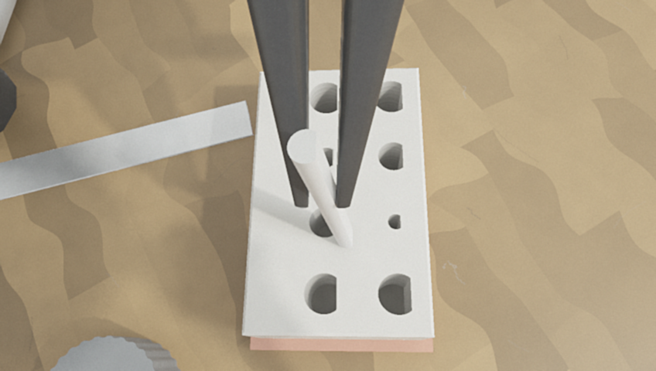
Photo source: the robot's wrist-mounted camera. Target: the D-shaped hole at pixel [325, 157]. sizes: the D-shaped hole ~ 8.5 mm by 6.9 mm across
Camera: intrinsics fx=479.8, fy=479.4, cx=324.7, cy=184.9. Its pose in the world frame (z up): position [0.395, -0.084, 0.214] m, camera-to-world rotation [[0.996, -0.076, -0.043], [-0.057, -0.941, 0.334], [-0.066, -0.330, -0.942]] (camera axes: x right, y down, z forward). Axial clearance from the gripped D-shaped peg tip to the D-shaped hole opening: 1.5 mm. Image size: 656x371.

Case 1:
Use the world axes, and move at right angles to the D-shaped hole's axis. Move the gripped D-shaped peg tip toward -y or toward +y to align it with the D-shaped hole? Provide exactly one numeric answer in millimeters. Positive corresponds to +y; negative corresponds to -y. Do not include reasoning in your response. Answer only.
32.8

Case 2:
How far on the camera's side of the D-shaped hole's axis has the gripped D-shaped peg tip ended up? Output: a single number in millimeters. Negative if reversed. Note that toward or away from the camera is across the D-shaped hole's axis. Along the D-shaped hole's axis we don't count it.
33.2

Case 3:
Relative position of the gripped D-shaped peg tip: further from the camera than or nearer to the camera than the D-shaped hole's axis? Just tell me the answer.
Nearer

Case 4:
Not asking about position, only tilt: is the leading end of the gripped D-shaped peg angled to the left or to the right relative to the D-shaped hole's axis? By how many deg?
Right, 4°

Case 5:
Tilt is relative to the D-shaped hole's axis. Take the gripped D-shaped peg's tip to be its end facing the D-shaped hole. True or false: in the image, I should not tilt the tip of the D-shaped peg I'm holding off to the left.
False

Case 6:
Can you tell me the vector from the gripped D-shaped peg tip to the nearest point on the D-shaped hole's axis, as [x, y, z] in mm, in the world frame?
[-5.8, 32.8, 0.0]

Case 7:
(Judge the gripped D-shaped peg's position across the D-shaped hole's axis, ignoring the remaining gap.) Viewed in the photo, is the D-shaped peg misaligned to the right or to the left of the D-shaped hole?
Right

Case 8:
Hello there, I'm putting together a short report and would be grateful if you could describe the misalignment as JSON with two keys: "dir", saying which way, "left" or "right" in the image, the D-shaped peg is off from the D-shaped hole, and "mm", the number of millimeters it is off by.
{"dir": "right", "mm": 3.5}

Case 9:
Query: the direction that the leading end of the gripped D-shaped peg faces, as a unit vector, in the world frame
[0.08, 0.00, -1.00]

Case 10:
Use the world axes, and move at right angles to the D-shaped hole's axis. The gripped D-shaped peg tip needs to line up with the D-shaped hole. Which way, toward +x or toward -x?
-x
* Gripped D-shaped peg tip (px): (346, 238)
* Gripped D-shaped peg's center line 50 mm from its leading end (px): (327, 196)
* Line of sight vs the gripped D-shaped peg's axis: 14°
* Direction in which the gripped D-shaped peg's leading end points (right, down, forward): [0.14, 0.32, 0.94]
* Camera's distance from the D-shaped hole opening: 18.6 cm
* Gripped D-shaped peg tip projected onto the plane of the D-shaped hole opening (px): (347, 239)
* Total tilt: 4°
